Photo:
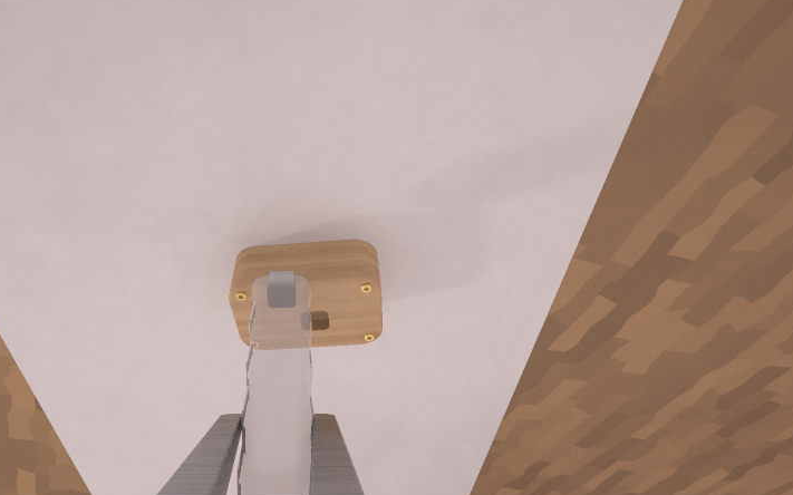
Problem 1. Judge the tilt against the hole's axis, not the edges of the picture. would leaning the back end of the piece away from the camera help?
no
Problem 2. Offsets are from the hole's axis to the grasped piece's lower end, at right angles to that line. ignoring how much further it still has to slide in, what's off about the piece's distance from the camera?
it's too close
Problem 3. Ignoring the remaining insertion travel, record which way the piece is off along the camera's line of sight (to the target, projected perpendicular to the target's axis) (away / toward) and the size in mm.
Toward, 24 mm
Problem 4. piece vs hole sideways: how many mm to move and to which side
13 mm, right
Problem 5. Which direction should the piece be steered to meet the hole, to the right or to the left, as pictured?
It should be steered to the right.
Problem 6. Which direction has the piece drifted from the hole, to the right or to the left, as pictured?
It has drifted to the left.
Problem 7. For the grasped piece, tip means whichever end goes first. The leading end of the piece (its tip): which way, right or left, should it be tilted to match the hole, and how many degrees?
Right, 3°
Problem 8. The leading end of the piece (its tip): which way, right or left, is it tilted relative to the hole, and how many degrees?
Left, 3°
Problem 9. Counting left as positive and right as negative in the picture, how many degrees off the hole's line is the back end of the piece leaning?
-3°
